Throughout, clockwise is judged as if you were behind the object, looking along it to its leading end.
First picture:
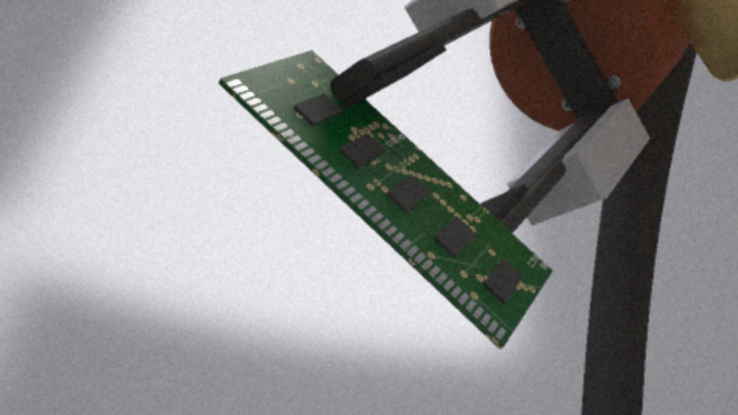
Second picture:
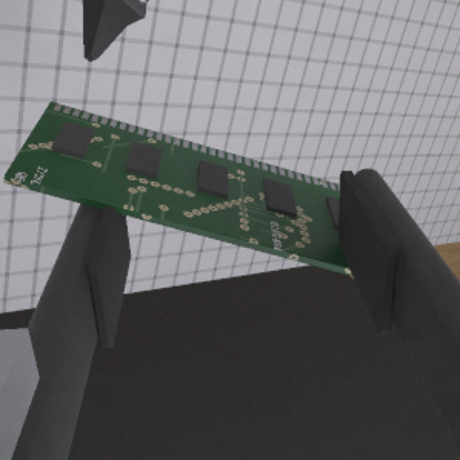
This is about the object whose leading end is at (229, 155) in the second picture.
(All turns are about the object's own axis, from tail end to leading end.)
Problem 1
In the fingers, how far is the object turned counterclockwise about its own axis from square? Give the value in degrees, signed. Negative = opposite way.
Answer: -20.7
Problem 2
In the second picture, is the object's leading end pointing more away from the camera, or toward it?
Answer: away
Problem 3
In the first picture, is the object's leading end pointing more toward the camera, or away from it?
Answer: toward
